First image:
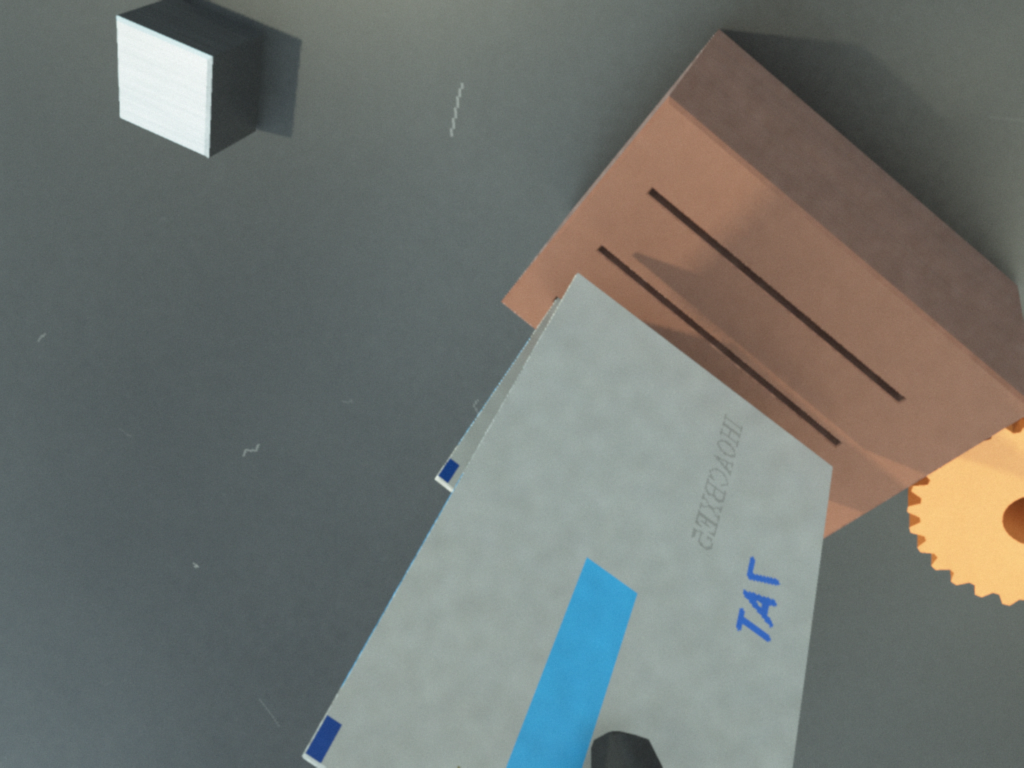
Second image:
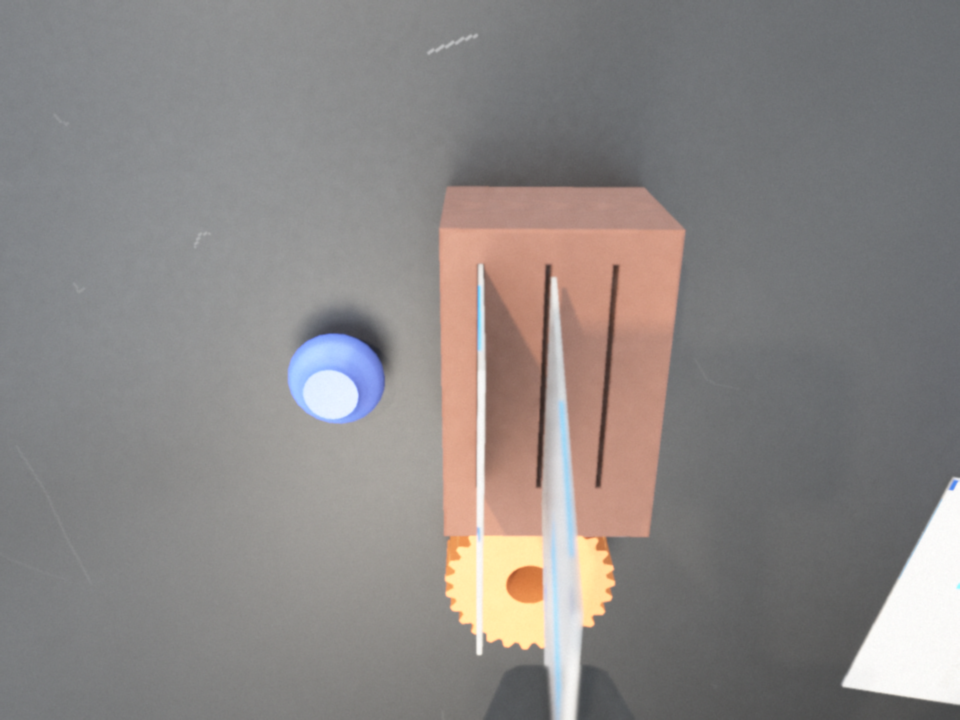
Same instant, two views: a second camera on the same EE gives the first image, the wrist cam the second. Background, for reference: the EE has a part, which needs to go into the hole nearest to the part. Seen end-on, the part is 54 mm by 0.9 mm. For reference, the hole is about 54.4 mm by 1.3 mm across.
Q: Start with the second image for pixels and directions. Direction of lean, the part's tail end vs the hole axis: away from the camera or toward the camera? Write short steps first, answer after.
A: If it were straight, the part would be seen about 28° from end-on
It's seen about 30° from end-on
Its tail end leans 30 - 28 = 2° away from the camera, so its tip points toward the camera
So: away
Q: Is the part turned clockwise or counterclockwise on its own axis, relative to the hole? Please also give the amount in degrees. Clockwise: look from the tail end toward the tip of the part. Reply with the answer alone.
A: 0 deg
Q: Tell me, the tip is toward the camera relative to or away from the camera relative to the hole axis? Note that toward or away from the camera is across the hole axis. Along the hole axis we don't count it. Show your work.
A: The second image: tip at (548, 399), hole at (543, 383)
The first image: tip at (706, 372), hole at (720, 348)
Let g be the gap along the axis, d the offset away from the second image's camera, and s the offset to the right in the second image
s ≈ 0.5 mm
In the second image it looks 3.3 mm out along the axis: 0.45 g + 0.9 d = 3.3
In the first image it looks -0.9 mm across the axis (right is positive): 0.97 d + 0.24 s = -0.9
Solving: g = 9.4 mm, d = -1.1 mm
So: toward
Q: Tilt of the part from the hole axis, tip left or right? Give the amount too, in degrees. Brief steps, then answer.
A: Tip at (548, 399)
50 mm back along its center line: (554, 566)
If it were straight, that would be at (576, 553)
The difference has a component of 23.7 px left
At about 6.73 px/mm, that's 23.7 / 6.73 = 3.5 mm
Its tail end leans asin(3.5 / 50) = 4° that way, so its tip points right
So: 4 deg right
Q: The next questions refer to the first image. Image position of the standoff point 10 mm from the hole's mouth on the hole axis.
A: (709, 379)
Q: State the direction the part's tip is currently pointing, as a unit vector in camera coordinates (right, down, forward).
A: [0.35, -0.61, 0.71]
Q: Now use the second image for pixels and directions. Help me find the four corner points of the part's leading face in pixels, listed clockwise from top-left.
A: (551, 284), (555, 284), (545, 498), (541, 498)
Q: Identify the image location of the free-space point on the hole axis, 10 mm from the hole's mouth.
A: (547, 404)
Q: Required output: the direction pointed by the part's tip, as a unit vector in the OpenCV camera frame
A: [0.06, -0.46, 0.89]
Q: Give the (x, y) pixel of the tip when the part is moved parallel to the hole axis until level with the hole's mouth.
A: (544, 379)
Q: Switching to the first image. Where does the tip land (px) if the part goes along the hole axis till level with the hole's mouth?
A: (716, 343)
